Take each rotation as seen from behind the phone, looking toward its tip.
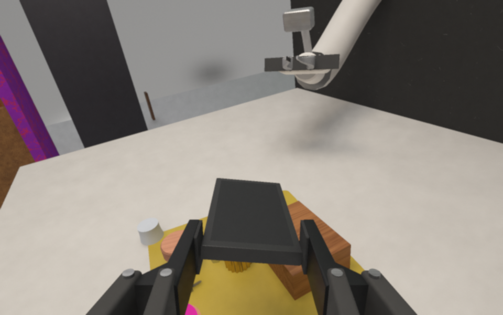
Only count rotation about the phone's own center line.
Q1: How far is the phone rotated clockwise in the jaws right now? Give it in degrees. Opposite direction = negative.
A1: 6

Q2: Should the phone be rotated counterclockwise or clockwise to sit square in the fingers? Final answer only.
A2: counterclockwise

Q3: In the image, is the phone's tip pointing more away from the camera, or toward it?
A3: away
